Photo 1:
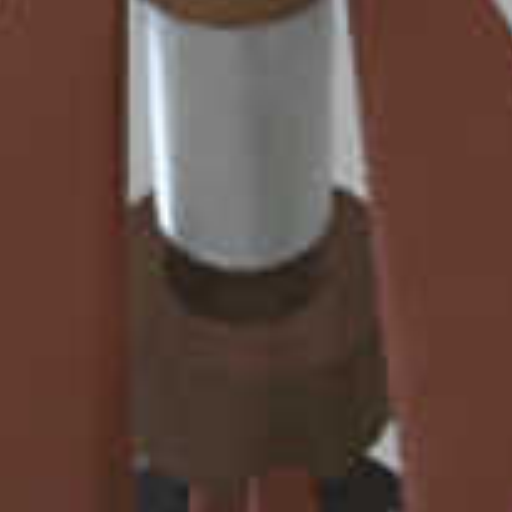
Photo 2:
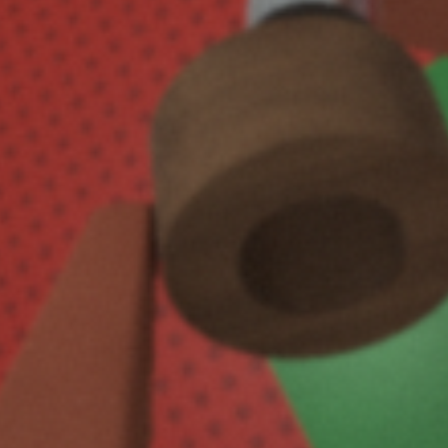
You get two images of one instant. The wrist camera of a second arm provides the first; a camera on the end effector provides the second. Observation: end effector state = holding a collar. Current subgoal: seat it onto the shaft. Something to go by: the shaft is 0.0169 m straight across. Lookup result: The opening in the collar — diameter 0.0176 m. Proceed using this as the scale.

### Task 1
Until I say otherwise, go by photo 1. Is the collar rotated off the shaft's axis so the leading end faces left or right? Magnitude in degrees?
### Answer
left, 0.3°
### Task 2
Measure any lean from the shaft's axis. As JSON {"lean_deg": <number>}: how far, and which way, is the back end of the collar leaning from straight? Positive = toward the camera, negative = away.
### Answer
{"lean_deg": 9.7}
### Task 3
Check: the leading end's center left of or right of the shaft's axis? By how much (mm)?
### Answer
0 mm
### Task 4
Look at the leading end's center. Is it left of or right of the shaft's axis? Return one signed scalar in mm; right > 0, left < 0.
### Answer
0
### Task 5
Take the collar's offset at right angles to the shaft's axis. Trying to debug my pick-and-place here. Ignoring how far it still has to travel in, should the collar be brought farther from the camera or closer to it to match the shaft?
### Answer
Closer
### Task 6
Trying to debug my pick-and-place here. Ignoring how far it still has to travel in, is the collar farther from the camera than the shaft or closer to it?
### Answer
Farther
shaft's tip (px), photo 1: [244, 198]
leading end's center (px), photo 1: [247, 265]
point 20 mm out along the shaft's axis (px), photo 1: [249, 312]
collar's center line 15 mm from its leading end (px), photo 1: [252, 359]
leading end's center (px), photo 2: [294, 135]
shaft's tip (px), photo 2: [313, 56]
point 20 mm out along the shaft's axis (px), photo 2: [311, 172]
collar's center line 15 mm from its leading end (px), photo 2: [317, 230]
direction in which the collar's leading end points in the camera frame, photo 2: [-0.25, -0.62, 0.75]
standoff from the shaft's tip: 14 mm
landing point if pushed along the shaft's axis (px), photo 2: [296, 58]
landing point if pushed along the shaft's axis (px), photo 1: [242, 182]
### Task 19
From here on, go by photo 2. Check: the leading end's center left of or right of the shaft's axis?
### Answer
left
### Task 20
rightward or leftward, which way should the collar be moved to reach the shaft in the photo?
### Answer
rightward
